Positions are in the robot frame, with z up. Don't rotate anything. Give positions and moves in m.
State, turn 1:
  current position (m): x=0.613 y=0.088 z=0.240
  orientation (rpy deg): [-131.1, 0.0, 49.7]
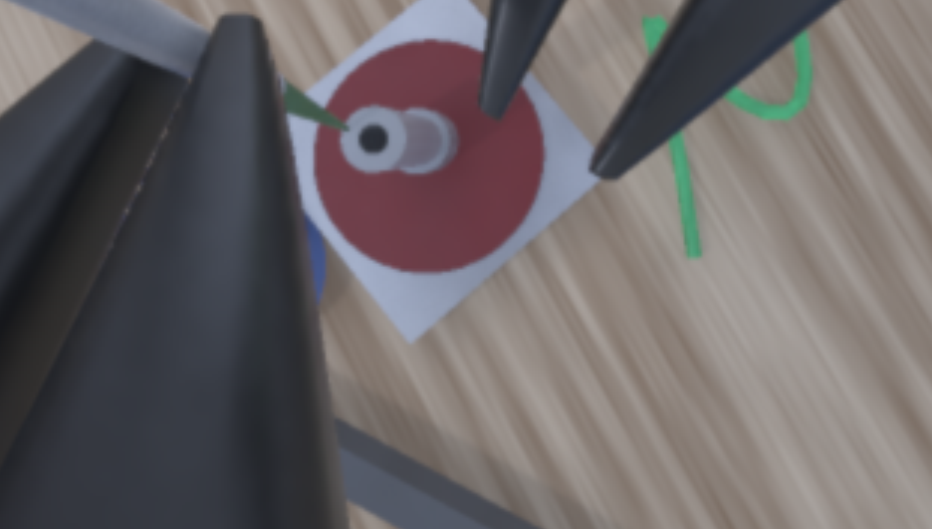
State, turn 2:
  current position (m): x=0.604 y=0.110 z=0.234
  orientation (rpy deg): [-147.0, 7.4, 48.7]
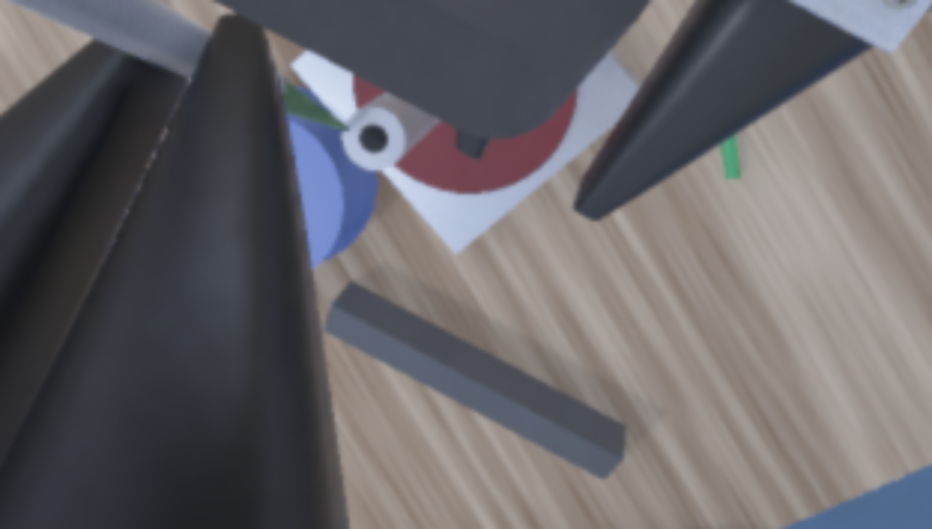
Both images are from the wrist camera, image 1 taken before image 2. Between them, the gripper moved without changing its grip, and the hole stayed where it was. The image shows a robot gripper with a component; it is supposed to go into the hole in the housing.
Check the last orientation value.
[-147.0, 7.4, 48.7]

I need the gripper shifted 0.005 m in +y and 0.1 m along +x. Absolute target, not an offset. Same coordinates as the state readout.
x=0.704 y=0.115 z=0.234
